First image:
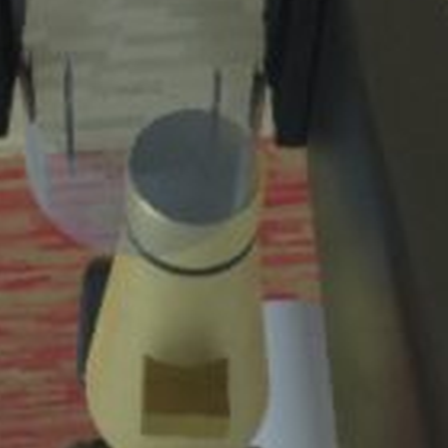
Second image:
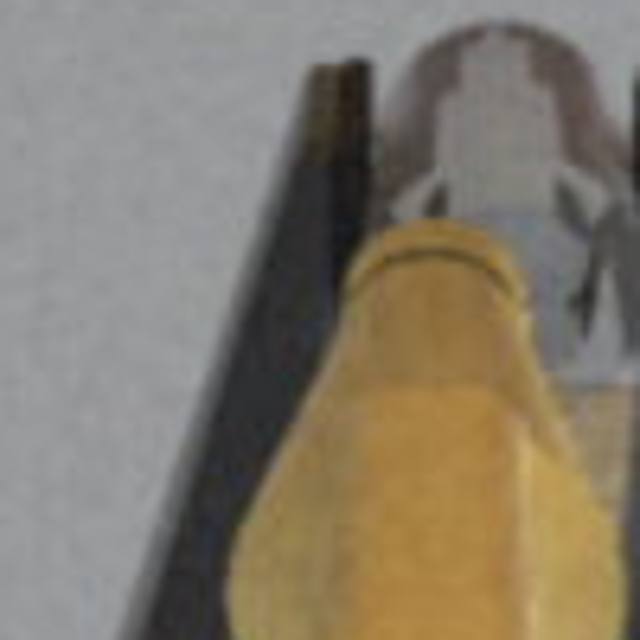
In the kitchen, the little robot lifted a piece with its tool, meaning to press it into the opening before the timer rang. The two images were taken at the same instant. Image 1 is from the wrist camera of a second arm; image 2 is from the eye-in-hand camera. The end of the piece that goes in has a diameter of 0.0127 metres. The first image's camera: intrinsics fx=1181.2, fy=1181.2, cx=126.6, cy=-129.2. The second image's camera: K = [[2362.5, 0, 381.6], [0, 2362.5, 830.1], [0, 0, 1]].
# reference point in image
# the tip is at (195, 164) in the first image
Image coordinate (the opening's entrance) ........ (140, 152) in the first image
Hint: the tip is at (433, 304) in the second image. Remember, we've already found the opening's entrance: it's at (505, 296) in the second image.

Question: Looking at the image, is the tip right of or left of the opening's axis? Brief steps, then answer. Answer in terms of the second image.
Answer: Tip at (433, 304), opening at (505, 296)
Gap along the axis ≈ 1.8 mm
Pushed straight in, it lands at (434, 295)
Its miss has a component of 71.2 px left
Scale that way ≈ 14.37 px/mm
Offset = 71.2 / 14.37 = 5.0 mm
=> left
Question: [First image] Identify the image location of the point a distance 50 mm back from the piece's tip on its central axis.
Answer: (175, 401)
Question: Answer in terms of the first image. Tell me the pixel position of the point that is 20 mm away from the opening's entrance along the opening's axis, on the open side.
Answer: (137, 265)
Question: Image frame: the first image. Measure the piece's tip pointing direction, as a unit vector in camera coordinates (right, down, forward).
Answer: [0.01, -0.73, -0.68]
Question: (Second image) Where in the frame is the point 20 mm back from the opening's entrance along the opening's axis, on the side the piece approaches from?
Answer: (510, 411)
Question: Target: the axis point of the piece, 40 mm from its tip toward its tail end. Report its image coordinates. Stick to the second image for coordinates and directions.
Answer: (426, 567)
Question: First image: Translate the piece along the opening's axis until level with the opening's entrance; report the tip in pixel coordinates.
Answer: (196, 153)
